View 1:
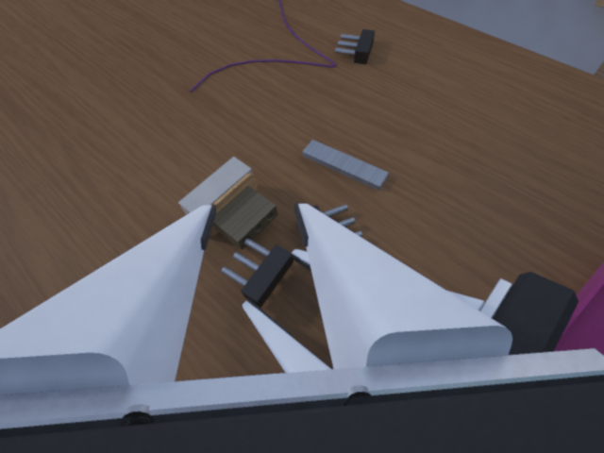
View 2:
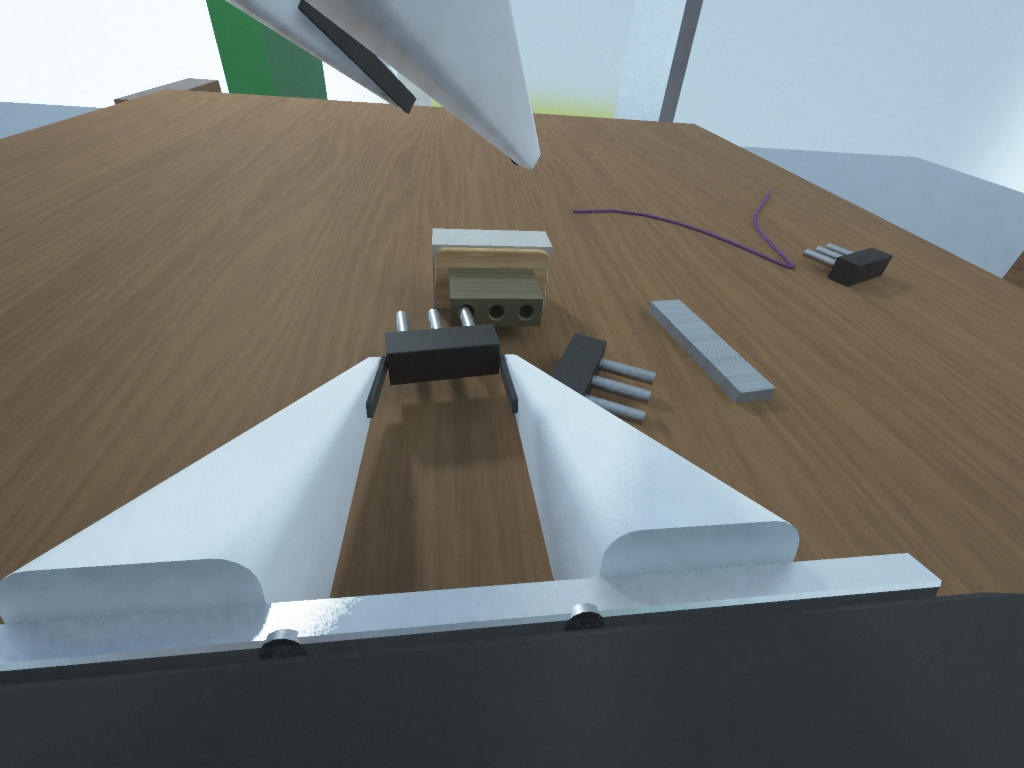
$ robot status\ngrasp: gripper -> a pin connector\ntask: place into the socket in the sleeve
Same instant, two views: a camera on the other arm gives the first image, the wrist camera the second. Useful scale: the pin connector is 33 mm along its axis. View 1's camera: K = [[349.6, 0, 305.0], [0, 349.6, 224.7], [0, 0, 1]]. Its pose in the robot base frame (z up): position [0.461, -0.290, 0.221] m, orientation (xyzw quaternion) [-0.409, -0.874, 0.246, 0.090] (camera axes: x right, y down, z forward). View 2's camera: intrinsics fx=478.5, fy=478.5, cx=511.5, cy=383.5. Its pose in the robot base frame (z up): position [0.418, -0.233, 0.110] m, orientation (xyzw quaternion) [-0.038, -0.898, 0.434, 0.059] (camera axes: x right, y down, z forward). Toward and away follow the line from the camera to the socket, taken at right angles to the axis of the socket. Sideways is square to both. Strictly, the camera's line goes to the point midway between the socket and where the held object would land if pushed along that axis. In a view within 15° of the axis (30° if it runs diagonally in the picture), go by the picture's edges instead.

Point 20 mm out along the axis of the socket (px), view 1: (280, 244)
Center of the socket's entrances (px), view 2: (496, 312)
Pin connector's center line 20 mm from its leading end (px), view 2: (440, 342)
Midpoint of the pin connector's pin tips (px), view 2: (433, 314)
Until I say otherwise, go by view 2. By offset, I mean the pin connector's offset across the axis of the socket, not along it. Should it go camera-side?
No.
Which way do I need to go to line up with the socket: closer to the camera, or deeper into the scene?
Deeper into the scene.
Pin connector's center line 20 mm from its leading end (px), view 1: (259, 270)
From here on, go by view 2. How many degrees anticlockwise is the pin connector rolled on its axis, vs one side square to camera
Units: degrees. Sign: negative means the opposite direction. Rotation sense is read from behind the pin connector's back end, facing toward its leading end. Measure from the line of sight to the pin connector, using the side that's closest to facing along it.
-9
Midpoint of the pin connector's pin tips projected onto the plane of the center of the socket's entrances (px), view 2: (433, 310)
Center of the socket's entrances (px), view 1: (258, 227)
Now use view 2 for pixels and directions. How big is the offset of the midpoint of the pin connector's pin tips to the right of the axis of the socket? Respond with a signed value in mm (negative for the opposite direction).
-24.6
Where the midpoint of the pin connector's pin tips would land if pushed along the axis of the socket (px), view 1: (232, 252)
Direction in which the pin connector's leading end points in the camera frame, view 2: [-0.25, -0.61, 0.75]
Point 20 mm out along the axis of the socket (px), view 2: (501, 340)
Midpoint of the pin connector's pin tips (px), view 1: (235, 255)
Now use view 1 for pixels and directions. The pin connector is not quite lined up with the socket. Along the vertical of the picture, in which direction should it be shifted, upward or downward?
Upward
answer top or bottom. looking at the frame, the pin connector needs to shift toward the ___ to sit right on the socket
top
